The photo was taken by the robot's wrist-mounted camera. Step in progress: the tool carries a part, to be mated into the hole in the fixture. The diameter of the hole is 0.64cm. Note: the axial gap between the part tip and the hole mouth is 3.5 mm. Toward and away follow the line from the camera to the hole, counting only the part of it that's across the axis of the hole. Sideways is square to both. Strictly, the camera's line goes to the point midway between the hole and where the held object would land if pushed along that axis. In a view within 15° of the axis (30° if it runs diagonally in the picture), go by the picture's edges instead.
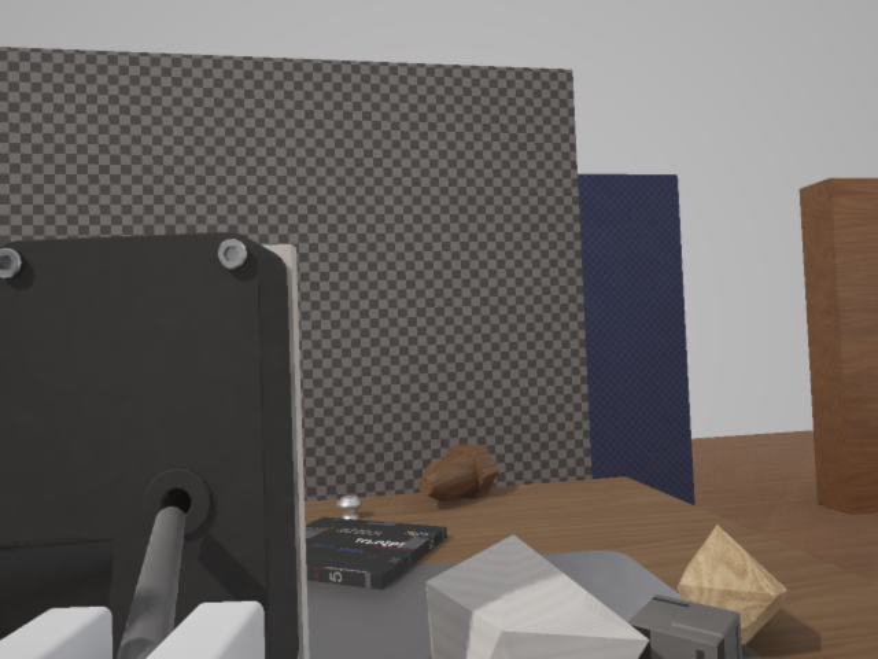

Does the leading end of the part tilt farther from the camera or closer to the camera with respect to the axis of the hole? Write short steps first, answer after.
Leading end at [170, 520]
50 mm back along its center line: [152, 614]
If it were straight, that would be at [10, 620]
The difference has a component of 108.7 px closer to the camera
At about 7.09 px/mm, that's 108.7 / 7.09 = 15.3 mm
Its rear end leans asin(15.3 / 50) = 18° that way, so its leading end points farther from the camera
Answer: Farther

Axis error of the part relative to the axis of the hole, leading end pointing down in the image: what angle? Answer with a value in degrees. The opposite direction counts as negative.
-11

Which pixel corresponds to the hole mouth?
[176, 503]

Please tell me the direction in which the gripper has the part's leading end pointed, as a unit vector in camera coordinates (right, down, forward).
[-0.35, 0.02, 0.93]

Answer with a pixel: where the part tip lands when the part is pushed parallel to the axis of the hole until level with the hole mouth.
[177, 516]

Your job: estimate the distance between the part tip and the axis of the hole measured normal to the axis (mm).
2.9
